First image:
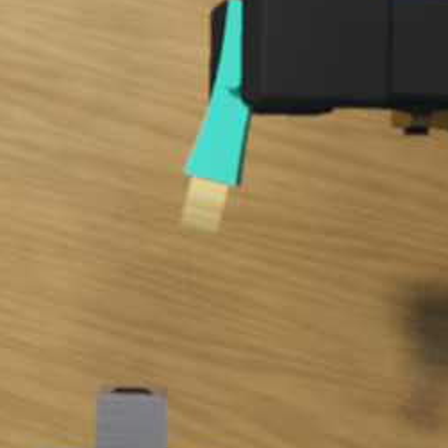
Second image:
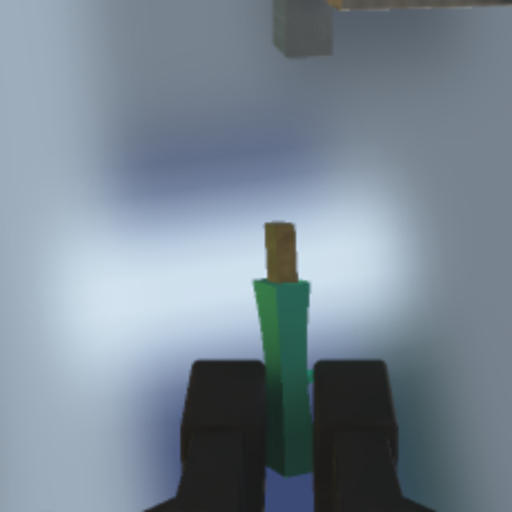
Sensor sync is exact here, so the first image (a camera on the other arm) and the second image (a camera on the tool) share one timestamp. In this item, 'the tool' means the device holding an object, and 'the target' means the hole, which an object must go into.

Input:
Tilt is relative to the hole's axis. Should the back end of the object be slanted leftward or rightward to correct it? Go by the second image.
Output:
It should be slanted leftward.

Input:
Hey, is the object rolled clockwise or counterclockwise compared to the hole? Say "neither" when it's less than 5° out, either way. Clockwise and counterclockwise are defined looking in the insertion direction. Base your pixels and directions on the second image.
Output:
clockwise

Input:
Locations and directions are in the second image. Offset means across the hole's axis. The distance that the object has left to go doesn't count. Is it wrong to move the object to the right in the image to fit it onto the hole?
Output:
No

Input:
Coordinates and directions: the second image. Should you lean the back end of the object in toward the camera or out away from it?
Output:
away

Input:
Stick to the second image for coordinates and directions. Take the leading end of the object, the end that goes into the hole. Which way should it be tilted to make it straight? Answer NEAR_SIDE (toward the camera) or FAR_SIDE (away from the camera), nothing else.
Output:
NEAR_SIDE

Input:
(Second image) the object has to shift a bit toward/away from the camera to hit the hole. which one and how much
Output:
away, 10 mm
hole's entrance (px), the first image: x=132, y=390
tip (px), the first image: x=198, y=232
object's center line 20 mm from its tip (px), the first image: x=233, y=101
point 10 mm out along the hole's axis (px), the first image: x=133, y=319
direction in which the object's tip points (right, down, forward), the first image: [-0.26, 0.97, -0.01]
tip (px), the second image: x=278, y=223
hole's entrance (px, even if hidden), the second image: x=302, y=52
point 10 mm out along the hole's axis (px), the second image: x=301, y=120
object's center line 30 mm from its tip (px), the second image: x=289, y=436
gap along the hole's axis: 22 mm
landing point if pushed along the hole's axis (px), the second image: x=277, y=66
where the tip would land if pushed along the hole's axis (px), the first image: x=196, y=383

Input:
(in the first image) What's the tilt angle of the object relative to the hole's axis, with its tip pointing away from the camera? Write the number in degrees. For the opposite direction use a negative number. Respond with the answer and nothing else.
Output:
0
